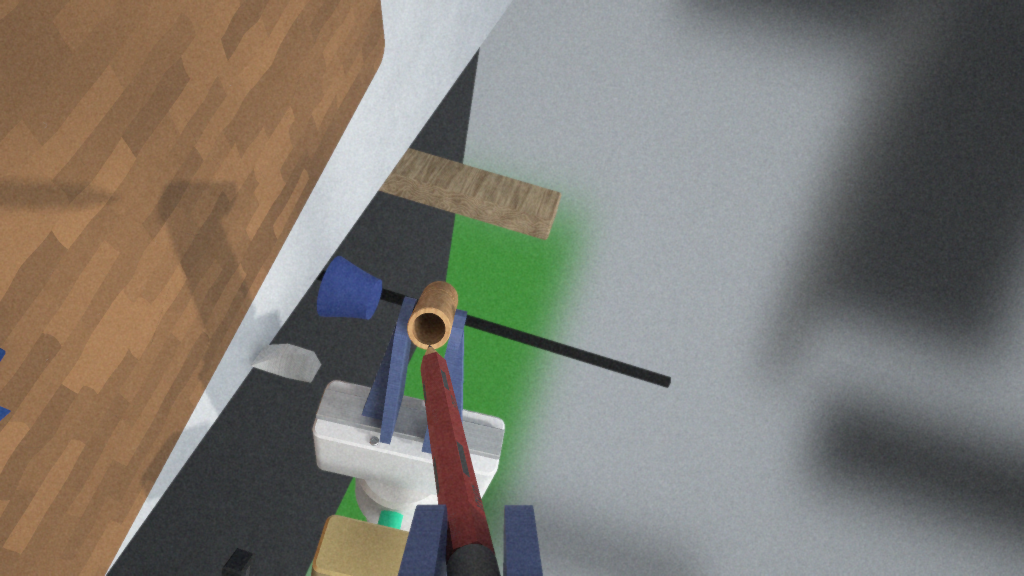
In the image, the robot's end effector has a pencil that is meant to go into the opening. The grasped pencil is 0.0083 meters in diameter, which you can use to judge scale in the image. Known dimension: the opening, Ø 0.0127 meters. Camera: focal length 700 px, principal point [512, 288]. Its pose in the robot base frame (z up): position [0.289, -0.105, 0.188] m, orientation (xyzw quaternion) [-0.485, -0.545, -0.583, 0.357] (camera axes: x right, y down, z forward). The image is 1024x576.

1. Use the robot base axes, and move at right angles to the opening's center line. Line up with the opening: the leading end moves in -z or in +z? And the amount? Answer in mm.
-z, 2.5 mm
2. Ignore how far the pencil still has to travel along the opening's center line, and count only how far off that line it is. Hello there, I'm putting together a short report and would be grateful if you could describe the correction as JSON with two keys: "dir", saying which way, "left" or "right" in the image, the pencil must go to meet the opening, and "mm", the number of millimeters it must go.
{"dir": "left", "mm": 2.3}
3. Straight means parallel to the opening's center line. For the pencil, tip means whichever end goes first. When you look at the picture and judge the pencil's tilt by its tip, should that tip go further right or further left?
The tip should go further right.
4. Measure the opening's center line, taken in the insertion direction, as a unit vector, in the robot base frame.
[0.00, 0.99, -0.14]
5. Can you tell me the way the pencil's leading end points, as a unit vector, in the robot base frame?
[0.03, 0.96, -0.28]
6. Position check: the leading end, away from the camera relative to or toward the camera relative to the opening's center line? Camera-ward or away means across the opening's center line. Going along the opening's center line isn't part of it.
Toward
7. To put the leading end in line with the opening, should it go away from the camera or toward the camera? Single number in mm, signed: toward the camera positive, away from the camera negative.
-2.4
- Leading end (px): [429, 346]
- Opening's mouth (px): [428, 328]
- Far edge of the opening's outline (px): [423, 344]
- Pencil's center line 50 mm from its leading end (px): [439, 398]
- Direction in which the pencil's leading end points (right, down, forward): [-0.17, -0.20, 0.97]
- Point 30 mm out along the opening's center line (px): [420, 351]
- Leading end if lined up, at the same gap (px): [420, 350]
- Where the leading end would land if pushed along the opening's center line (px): [436, 325]
